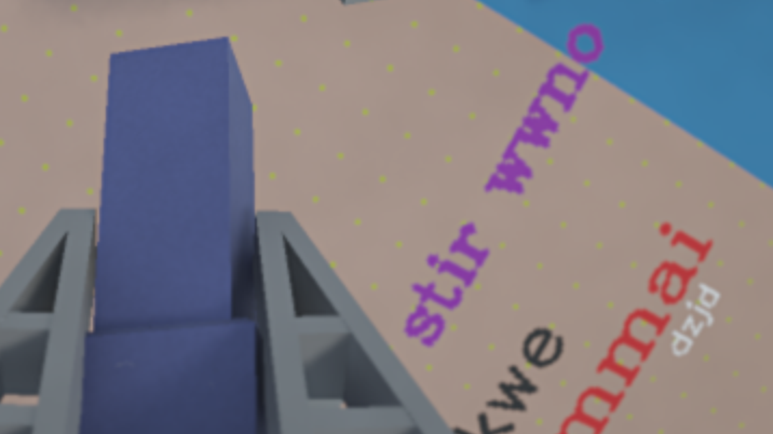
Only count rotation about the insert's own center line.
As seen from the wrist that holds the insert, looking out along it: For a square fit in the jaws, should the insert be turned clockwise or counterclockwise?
clockwise

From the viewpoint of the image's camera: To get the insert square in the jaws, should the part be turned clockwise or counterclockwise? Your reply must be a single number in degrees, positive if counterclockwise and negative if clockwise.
-15

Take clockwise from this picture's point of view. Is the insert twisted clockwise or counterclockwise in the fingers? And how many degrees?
15° counterclockwise

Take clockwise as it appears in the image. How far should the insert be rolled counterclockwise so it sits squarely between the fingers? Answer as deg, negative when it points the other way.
-15
